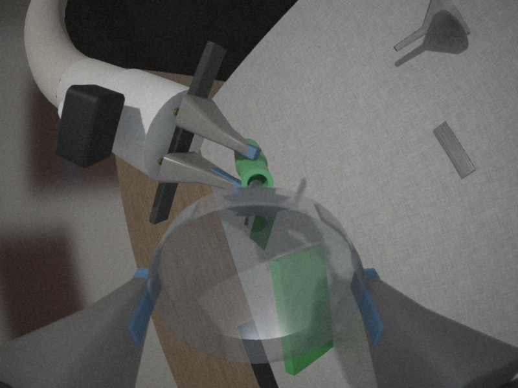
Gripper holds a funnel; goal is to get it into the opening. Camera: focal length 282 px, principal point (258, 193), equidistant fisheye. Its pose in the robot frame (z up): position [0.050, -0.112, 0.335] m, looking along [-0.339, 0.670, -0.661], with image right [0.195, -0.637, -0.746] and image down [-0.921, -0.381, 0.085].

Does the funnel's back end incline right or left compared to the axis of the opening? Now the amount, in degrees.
left, 6 degrees
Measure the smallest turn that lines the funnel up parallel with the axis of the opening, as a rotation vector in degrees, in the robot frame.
[6, 1, 1]
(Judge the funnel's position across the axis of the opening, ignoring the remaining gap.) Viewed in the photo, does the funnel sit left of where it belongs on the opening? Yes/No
Yes
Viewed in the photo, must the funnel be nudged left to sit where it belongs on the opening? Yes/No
No
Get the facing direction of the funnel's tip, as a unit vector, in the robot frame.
[0.03, 0.77, -0.64]
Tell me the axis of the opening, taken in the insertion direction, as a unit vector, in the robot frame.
[0.00, 0.83, -0.56]
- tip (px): (256, 186)
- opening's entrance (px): (257, 183)
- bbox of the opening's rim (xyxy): [247, 173, 268, 193]
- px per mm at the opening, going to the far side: 1.7
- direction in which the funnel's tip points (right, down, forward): [-0.01, -0.37, 0.93]
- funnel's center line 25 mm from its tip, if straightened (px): (261, 205)
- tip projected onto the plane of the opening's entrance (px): (255, 185)
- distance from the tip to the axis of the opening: 1.5 mm
